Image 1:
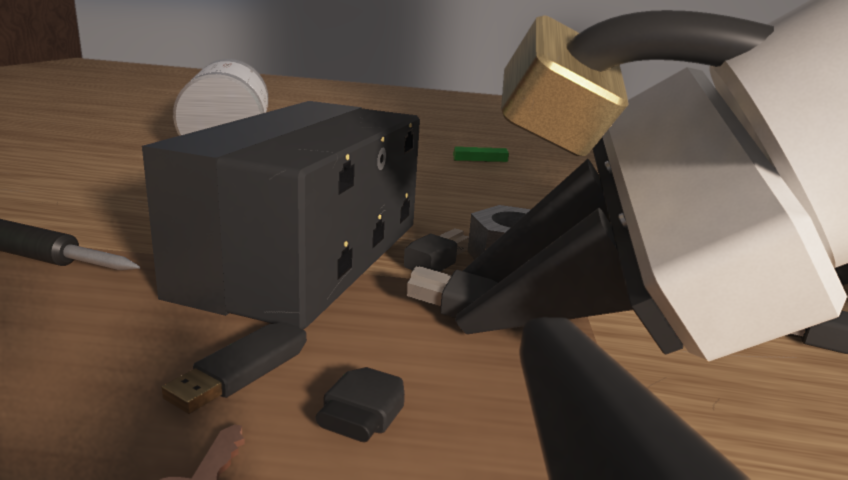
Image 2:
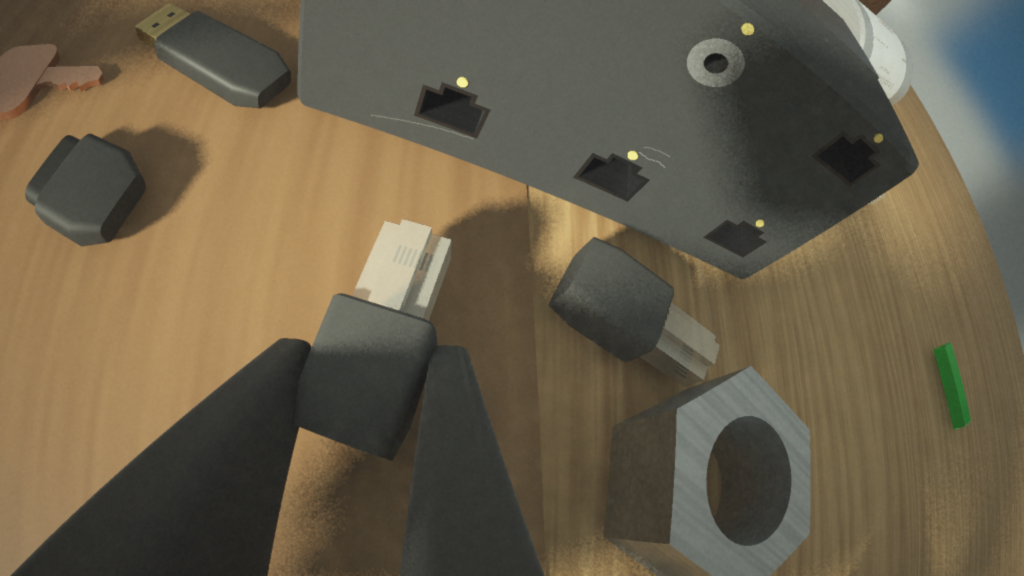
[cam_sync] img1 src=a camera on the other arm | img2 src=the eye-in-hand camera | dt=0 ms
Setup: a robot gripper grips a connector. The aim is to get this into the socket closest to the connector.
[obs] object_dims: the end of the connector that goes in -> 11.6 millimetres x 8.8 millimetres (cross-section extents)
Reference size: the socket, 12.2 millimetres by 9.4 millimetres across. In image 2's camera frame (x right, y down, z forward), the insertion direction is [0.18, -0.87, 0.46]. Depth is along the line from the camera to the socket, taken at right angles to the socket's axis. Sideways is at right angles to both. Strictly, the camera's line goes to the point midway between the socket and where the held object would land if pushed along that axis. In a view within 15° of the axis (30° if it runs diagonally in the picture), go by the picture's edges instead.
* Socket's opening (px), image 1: (344, 263)
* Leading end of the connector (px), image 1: (412, 280)
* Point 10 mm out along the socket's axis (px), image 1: (367, 268)
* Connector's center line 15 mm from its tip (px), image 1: (448, 291)
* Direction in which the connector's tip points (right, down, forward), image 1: [-0.92, -0.25, 0.29]
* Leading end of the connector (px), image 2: (419, 238)
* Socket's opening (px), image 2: (451, 112)
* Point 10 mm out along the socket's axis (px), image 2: (436, 146)
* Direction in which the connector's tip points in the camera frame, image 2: [0.25, -0.87, 0.42]
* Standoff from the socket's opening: 28.2 mm
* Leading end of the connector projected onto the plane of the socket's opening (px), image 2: (460, 126)
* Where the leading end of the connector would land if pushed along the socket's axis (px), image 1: (347, 267)
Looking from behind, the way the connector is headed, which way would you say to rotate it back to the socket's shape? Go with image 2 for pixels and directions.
Clockwise.
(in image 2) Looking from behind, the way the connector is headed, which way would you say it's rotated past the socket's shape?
Counterclockwise.
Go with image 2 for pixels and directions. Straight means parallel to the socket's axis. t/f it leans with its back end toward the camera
false
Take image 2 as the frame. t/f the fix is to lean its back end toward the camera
true
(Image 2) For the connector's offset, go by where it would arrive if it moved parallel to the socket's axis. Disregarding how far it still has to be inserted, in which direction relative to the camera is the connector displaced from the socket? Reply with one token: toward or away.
away
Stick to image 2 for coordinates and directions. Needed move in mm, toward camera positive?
2.9 mm
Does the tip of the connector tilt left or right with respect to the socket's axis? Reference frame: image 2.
Right
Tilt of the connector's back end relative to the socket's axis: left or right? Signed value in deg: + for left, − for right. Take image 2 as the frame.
+3
